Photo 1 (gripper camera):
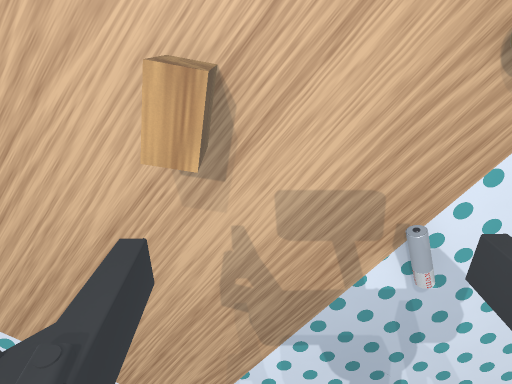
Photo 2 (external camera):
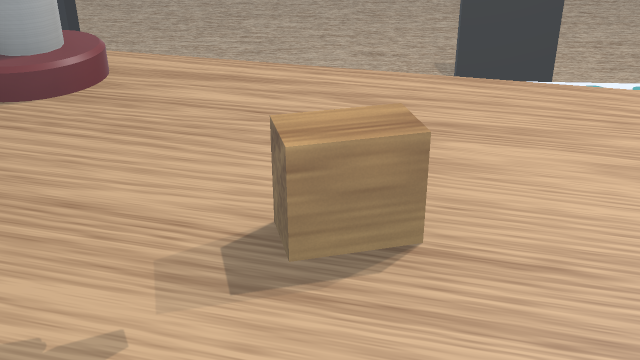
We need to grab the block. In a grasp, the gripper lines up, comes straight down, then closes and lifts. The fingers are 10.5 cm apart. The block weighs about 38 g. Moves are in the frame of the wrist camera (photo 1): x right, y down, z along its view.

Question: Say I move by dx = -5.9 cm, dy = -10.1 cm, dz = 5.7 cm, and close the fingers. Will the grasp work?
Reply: No

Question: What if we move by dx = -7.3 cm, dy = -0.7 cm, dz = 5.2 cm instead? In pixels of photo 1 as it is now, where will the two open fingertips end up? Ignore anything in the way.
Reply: [35, 223] and [251, 220]

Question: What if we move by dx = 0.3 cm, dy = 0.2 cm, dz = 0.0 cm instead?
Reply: [159, 269] and [481, 264]

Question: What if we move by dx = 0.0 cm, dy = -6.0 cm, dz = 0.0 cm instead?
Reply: [150, 77] and [472, 75]

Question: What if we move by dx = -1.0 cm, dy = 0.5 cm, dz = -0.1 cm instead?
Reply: [119, 278] and [445, 273]
